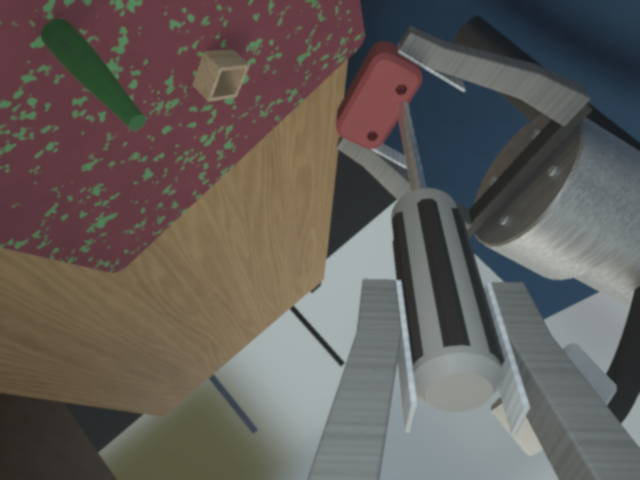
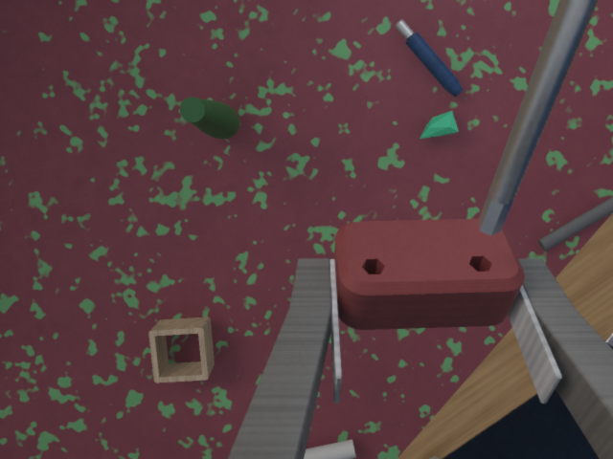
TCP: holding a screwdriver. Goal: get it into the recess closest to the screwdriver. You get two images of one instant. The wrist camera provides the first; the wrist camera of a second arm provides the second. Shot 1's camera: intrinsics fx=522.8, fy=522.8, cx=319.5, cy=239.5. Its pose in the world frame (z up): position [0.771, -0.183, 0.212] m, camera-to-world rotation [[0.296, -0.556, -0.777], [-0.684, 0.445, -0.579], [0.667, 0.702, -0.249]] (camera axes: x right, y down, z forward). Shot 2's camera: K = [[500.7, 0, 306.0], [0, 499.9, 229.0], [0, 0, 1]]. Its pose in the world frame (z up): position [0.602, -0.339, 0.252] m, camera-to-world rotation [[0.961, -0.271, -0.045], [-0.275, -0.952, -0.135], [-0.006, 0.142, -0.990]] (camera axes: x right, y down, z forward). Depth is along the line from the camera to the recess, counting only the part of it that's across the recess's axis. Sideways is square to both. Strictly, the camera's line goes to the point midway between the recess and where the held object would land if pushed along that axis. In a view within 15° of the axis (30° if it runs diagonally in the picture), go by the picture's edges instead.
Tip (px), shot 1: (402, 105)
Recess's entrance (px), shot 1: (401, 89)
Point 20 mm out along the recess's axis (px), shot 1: (404, 109)
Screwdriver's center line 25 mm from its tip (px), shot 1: (407, 133)
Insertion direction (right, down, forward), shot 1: [0.05, -0.64, 0.77]
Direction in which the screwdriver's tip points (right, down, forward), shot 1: [0.03, -0.64, 0.77]
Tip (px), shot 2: (488, 228)
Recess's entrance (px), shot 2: (480, 263)
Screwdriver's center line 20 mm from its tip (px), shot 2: (515, 158)
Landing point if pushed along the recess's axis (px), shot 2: (474, 265)
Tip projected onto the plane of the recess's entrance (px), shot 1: (400, 93)
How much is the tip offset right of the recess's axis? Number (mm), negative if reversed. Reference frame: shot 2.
-1.2
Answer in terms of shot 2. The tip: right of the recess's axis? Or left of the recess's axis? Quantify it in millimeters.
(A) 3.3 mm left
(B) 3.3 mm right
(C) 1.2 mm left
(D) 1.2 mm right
C
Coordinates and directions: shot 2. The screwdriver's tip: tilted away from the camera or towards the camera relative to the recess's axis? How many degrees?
1° away
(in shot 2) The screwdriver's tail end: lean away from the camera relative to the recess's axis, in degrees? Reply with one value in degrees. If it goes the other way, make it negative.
-1
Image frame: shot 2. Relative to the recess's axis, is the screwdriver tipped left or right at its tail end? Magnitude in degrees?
1° right
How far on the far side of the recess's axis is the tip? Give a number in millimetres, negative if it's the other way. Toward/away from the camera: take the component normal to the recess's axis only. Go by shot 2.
-1.2
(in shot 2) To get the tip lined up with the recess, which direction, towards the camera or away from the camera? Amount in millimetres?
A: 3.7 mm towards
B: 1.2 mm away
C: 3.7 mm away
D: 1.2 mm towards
B
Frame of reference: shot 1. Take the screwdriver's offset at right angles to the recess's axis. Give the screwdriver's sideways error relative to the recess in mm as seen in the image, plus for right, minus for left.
-0.7 mm
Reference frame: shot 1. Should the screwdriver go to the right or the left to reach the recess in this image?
The right
